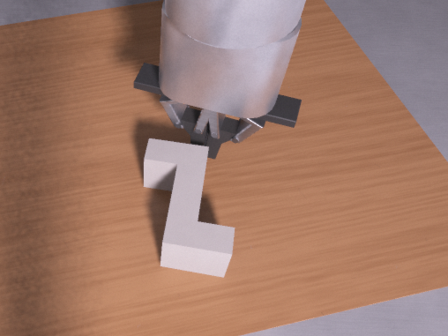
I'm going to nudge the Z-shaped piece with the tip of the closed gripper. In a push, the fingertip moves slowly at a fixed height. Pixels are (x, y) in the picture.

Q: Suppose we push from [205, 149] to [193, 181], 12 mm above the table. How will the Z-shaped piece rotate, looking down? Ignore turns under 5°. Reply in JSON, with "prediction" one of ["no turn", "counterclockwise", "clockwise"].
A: {"prediction": "no turn"}
